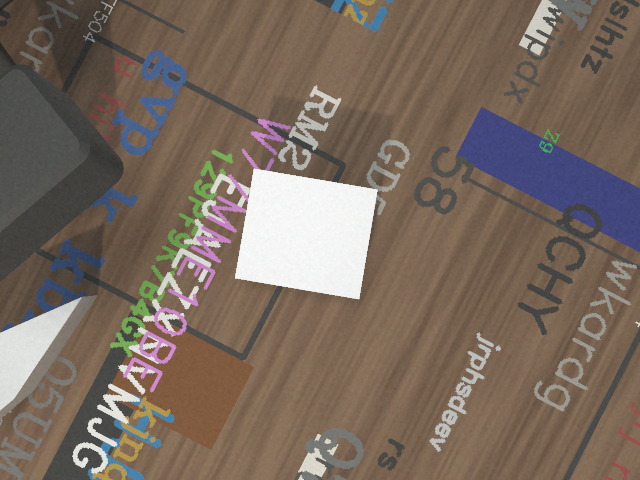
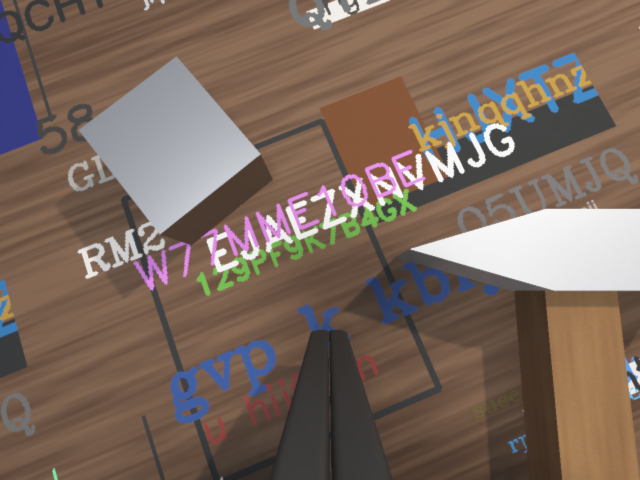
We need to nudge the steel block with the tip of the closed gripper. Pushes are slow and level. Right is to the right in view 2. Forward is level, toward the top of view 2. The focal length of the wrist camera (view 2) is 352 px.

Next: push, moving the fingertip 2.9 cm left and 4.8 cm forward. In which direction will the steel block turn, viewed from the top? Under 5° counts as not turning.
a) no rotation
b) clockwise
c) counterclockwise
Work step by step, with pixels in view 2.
The push goes from (328, 337) to (227, 168).
In view 2, it goes mostly up.
The center of mass is at (184, 157). Projected to the push's height, it's at (181, 154).
The push's line passes right of the center of mass.
Pushing up, right of the center of mass, turns it counterclockwise.
Answer: c

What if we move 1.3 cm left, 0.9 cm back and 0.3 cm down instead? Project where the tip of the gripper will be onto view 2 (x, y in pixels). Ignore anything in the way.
(283, 366)

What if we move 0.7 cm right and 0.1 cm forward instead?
(355, 332)
